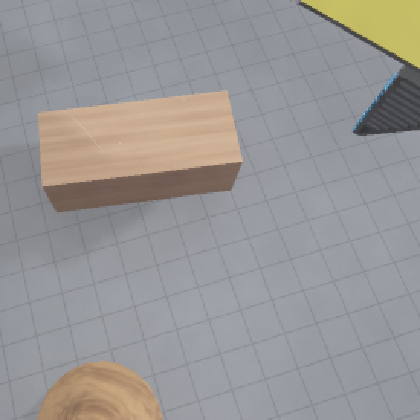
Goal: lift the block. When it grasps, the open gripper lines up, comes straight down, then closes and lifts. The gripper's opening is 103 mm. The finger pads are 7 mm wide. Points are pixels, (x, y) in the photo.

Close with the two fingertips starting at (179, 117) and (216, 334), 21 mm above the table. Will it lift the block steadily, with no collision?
No
